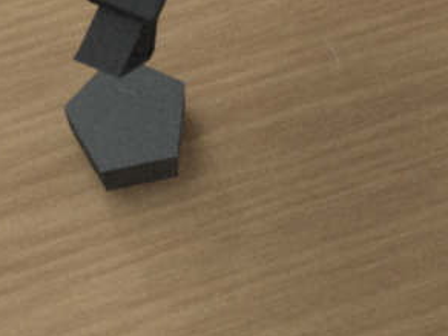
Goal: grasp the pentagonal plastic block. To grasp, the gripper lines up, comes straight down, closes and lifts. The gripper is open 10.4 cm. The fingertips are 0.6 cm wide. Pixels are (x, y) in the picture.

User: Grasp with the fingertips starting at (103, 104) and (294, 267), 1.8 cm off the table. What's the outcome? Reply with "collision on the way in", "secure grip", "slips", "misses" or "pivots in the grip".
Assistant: collision on the way in
